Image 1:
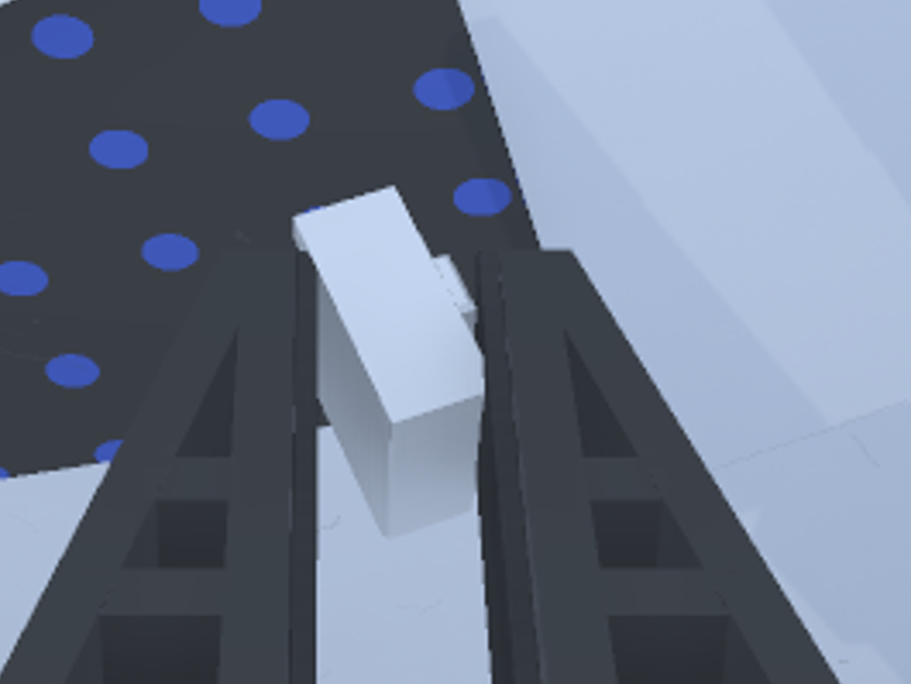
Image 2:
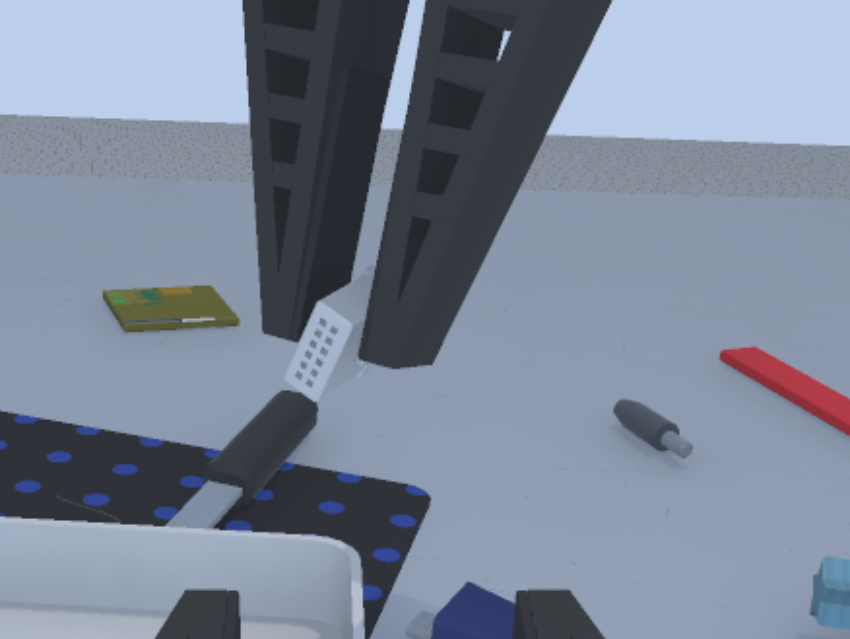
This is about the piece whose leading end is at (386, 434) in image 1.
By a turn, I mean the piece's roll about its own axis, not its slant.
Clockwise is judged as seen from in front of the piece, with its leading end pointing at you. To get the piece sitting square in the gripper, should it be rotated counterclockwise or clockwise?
counterclockwise
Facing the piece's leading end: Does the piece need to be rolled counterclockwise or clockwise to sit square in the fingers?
counterclockwise
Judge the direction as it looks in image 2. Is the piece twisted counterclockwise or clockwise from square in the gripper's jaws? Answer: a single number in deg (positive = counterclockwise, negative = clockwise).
-22
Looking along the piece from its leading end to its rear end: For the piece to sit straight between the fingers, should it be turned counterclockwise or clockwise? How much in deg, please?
22° counterclockwise
